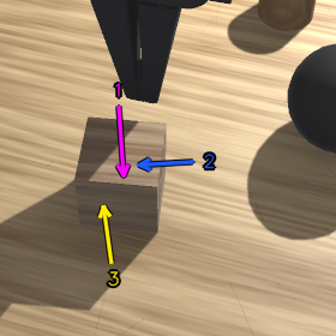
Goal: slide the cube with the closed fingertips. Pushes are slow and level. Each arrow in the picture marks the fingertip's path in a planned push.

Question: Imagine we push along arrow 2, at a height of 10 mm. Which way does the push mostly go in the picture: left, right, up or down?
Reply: left

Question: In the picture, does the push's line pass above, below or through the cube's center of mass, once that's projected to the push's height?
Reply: Above it

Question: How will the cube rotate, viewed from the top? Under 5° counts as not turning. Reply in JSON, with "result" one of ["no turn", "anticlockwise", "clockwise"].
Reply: {"result": "anticlockwise"}
